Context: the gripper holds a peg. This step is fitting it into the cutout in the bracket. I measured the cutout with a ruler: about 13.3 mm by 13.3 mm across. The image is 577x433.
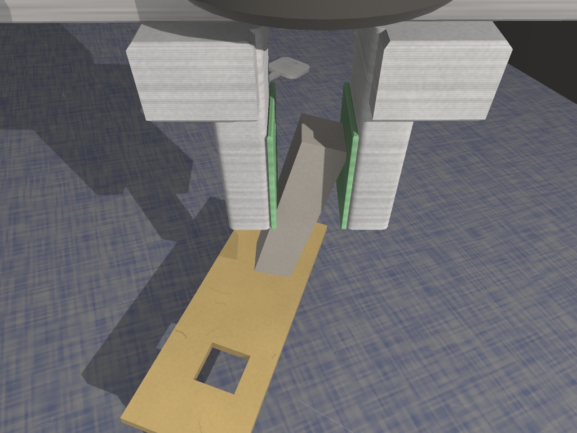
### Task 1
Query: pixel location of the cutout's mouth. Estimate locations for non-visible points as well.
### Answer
[222, 367]
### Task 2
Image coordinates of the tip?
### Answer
[273, 259]
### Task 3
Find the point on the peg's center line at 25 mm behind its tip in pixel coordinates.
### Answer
[294, 208]
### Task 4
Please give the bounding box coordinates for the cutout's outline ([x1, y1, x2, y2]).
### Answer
[193, 342, 250, 394]
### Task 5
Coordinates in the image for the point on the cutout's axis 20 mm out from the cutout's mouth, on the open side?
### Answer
[222, 332]
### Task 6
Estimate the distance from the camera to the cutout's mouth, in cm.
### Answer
14.3 cm
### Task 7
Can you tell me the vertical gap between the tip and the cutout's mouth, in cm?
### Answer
2.1
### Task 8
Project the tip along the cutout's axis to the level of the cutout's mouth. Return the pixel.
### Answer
[268, 297]
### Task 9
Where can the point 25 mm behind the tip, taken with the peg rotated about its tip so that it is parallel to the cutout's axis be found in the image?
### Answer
[279, 202]
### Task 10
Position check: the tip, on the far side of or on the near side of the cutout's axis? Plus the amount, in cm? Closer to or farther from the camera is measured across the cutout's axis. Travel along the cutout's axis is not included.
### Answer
2.7 cm to the far side
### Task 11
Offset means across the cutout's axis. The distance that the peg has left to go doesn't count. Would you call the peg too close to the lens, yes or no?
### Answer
No
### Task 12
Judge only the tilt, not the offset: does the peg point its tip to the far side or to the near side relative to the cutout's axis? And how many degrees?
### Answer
4° to the far side
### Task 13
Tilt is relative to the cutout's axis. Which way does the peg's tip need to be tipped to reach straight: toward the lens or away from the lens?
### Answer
Toward the lens, by 4°.
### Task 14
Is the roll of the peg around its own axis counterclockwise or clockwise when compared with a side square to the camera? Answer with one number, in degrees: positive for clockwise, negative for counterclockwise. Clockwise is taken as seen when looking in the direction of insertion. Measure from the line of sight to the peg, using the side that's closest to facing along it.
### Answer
-15
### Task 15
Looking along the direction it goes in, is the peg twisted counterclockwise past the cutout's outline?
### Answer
Yes.
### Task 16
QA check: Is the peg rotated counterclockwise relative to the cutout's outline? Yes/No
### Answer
Yes
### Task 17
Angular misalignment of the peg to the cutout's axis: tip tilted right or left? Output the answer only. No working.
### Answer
Left
